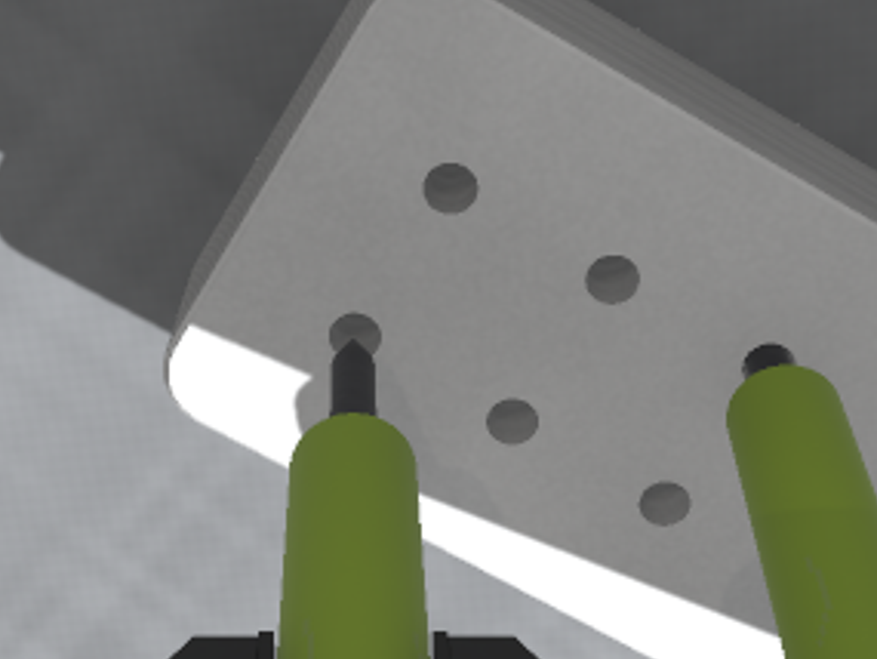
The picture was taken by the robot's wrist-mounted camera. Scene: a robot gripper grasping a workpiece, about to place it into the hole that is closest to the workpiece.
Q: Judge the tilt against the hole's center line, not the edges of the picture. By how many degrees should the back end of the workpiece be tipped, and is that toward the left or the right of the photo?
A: 3°, toward the left.
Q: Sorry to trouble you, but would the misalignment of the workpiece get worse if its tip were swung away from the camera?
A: Yes
